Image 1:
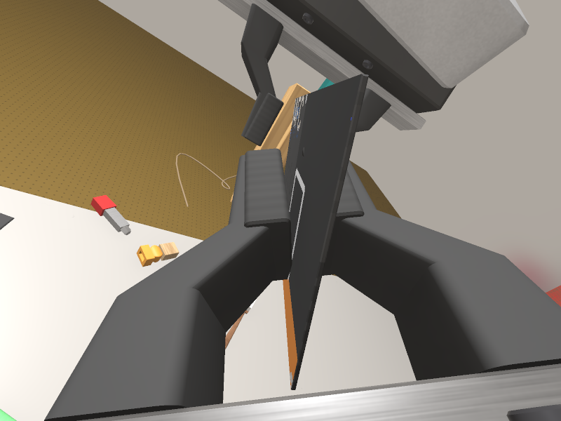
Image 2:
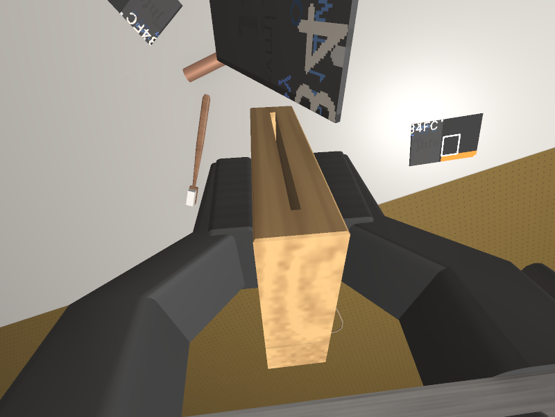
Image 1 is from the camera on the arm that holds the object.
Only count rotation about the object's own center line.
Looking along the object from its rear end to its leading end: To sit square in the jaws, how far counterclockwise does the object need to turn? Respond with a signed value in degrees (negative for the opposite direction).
+12.8

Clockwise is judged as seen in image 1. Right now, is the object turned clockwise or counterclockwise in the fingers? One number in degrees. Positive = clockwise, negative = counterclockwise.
+12.8

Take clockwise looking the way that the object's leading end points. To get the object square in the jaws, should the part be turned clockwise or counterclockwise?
counterclockwise

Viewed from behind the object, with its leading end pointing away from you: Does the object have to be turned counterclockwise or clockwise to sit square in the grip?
counterclockwise
